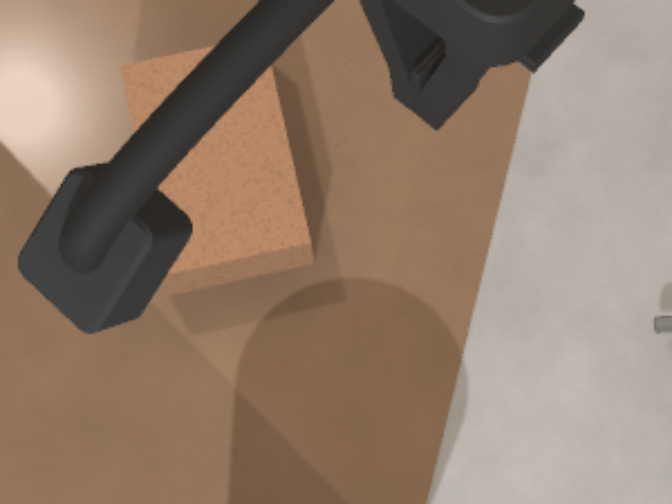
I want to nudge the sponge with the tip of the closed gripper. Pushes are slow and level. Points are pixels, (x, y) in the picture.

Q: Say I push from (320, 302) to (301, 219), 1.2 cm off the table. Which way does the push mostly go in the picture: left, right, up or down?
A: up

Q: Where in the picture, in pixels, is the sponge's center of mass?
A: (216, 163)

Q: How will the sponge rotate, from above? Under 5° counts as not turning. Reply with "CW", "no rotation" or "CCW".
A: CCW
